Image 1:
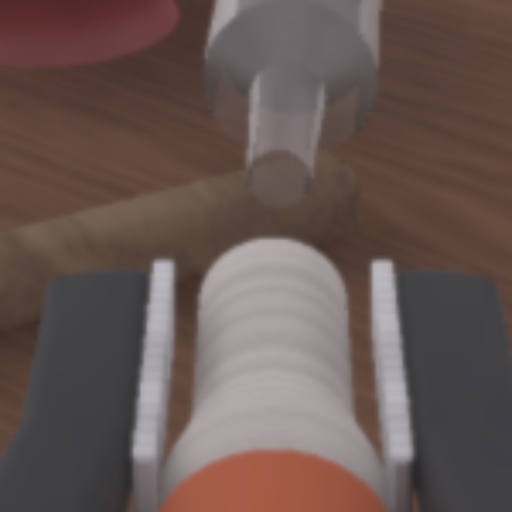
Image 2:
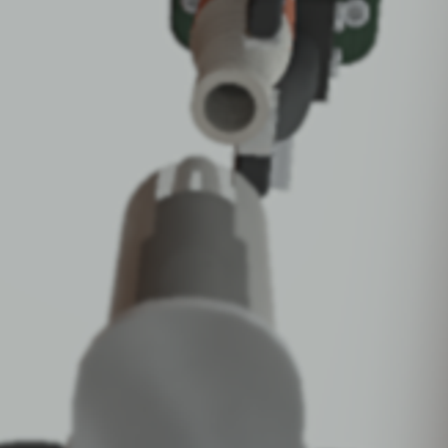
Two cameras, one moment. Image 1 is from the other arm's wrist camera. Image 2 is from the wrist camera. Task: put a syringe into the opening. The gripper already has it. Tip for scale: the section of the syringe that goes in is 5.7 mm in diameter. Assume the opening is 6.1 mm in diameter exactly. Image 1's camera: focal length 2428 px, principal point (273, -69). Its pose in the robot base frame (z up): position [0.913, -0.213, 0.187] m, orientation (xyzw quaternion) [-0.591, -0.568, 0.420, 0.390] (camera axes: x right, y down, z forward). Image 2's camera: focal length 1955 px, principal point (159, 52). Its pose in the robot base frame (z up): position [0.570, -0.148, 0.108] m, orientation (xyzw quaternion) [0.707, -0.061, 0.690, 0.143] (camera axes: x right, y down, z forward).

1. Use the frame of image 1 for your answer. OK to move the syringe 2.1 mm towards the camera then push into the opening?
Not yet. Swing the syringe's tail end 3.0° left and 3.1° away from the camera, pivoting on its tip. Then make that move, and push it straight in.
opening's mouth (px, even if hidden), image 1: (273, 306)
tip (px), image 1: (278, 178)
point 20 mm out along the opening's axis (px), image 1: (273, 177)
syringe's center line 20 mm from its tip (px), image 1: (291, 65)
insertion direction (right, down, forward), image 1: [0.00, 0.30, -0.95]
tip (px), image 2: (196, 176)
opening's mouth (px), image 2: (229, 107)
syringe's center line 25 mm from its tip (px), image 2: (193, 258)
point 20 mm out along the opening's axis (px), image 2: (219, 166)
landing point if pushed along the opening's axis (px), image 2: (211, 102)
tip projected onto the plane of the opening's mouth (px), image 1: (279, 337)
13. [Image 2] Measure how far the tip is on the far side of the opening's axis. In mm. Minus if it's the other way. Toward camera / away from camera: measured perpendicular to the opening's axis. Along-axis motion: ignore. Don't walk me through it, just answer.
-0.2
